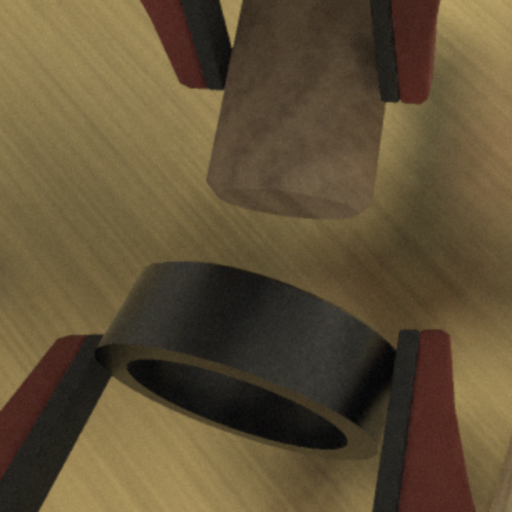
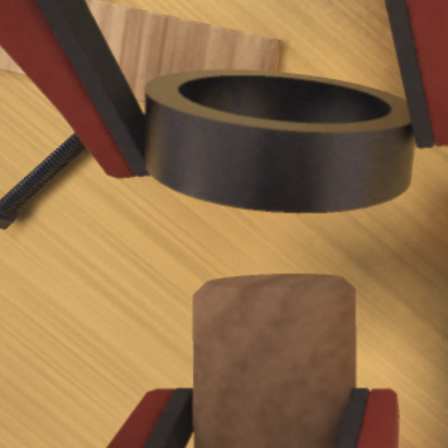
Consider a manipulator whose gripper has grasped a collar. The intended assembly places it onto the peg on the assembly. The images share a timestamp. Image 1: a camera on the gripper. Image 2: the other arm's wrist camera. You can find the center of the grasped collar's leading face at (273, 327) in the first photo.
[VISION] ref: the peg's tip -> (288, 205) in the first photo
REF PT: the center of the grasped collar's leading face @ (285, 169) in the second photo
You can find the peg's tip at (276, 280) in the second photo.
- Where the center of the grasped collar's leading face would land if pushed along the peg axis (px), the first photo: (293, 209)
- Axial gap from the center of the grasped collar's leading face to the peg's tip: 13.1 mm
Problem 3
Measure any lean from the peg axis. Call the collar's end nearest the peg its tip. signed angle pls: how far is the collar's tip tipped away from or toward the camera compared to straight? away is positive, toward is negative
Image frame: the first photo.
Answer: +15°
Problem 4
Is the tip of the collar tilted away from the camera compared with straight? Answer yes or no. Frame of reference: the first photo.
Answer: yes
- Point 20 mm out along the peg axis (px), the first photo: (256, 395)
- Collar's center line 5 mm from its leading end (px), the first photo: (254, 372)
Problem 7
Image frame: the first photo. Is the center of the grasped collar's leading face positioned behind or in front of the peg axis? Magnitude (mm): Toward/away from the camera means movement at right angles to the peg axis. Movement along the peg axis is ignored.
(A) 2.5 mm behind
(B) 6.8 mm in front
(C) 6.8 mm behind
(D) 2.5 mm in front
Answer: A
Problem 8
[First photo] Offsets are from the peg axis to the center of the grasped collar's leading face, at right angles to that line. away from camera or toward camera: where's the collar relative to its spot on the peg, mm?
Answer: away from camera, 2.5 mm
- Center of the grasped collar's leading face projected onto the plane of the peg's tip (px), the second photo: (285, 277)
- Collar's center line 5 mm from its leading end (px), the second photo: (287, 128)
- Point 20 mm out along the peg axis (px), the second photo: (275, 108)
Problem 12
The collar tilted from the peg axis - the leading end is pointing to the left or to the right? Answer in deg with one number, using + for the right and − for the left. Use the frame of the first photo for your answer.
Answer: 14
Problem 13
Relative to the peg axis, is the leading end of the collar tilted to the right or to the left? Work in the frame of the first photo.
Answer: Right
